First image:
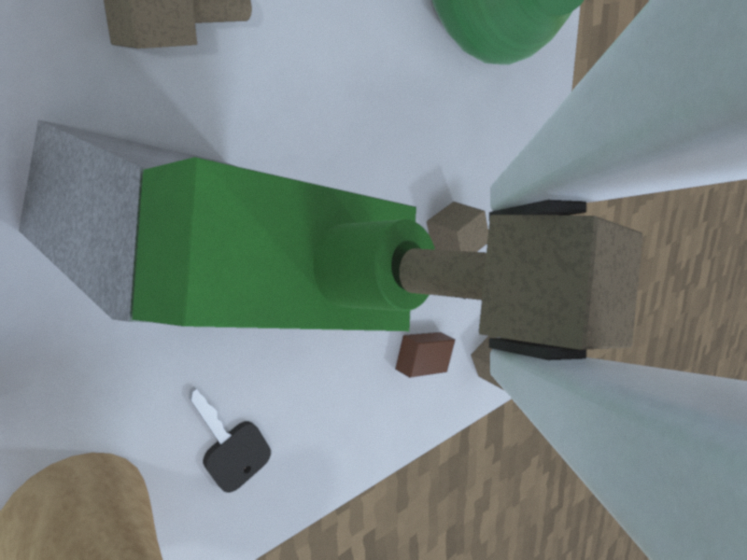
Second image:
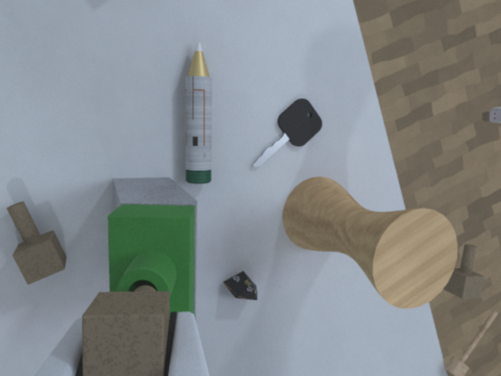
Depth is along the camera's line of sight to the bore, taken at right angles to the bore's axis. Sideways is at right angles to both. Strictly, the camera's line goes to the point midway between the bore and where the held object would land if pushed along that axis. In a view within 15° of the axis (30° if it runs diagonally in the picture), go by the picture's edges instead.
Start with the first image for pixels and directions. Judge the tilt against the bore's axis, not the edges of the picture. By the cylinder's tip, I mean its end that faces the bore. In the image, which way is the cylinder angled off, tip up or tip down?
Tip up

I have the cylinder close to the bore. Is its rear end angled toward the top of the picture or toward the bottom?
Bottom

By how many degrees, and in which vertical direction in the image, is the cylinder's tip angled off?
3.4° up

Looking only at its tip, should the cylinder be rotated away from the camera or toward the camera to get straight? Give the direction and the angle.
Away from the camera, 4.0°

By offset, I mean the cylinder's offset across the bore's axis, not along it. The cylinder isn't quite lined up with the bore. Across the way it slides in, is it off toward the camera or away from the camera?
toward

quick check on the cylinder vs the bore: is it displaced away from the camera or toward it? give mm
toward the camera, 0.8 mm

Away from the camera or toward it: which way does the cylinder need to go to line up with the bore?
away

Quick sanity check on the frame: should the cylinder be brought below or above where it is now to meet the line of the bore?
Above

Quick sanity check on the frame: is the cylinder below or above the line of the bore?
Below

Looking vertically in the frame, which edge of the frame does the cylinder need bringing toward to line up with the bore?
The top edge
